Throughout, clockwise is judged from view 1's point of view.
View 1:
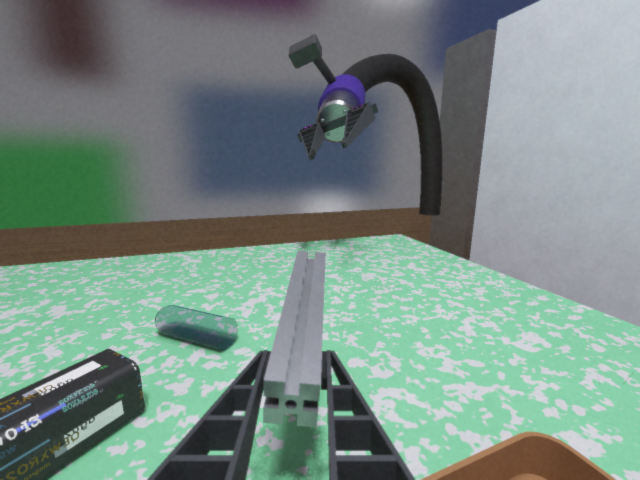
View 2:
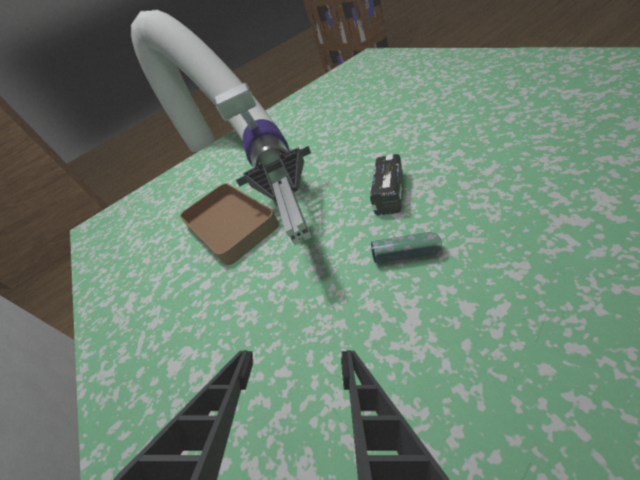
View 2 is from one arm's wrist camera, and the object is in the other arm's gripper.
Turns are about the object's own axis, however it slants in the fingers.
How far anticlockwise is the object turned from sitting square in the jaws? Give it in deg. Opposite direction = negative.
-4
